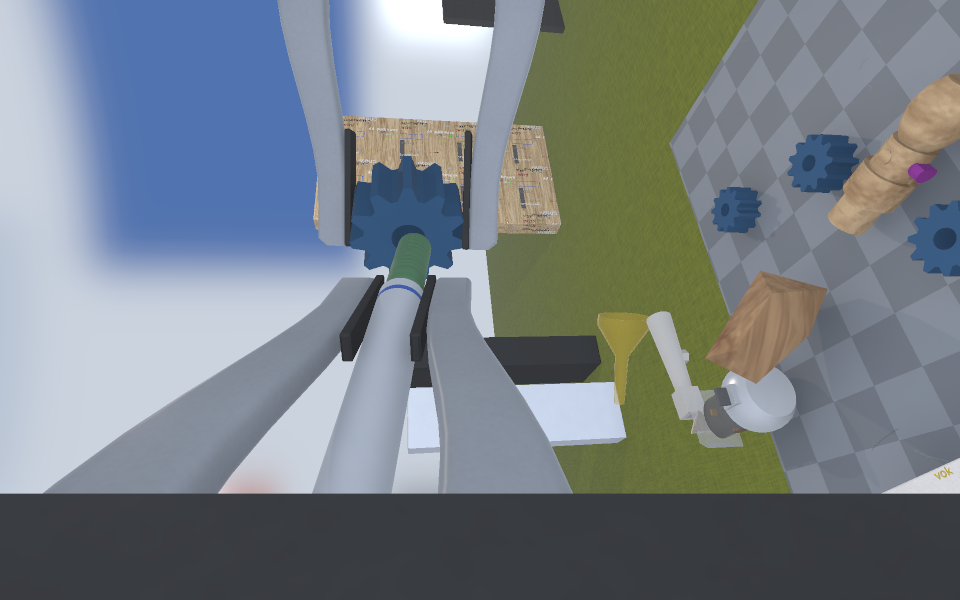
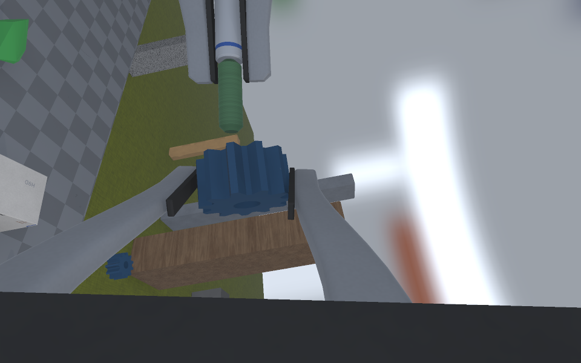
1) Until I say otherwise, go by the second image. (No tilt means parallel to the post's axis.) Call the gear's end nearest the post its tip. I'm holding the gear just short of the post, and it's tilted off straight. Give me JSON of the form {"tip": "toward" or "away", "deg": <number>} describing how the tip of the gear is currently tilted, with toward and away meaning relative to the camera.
{"tip": "away", "deg": 14}

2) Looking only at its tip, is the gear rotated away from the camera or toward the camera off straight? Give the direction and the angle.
Away from the camera, 14°

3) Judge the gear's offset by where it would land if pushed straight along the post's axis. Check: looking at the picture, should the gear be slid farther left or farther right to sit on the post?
Farther left

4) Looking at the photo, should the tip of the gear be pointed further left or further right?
It should be pointed further right.

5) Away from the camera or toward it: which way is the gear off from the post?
away
